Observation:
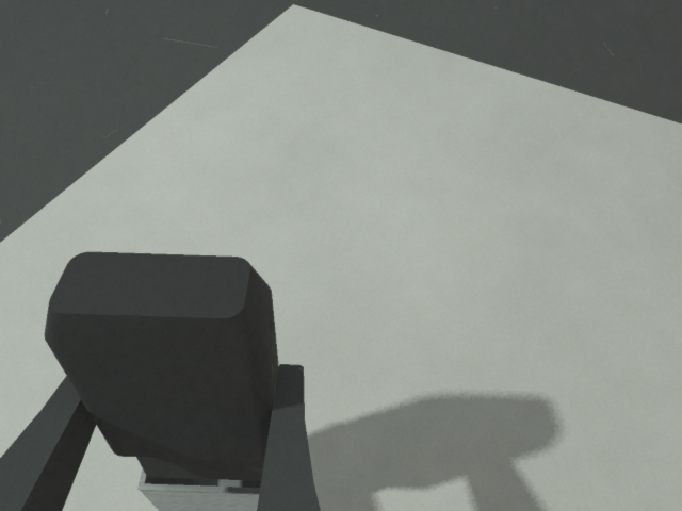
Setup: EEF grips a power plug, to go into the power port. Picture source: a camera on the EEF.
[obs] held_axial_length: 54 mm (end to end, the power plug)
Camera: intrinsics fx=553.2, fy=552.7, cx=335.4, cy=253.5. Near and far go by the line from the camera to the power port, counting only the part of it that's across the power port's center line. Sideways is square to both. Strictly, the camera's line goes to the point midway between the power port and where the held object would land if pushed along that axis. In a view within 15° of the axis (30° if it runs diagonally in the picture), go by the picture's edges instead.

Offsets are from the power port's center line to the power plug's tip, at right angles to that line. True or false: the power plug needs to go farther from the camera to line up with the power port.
True
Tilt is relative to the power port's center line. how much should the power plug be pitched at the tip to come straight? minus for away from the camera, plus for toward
-4.9°
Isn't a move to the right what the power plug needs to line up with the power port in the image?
No
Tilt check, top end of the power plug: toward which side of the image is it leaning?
Right
